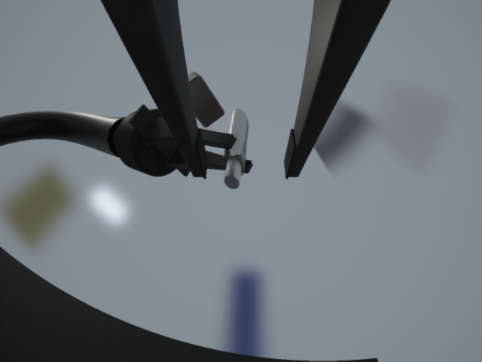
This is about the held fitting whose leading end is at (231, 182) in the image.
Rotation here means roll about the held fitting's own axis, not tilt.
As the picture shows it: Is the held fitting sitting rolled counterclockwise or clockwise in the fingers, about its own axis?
Clockwise
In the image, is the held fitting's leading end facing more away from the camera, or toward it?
Toward
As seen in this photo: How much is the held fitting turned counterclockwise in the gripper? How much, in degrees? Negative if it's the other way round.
-18
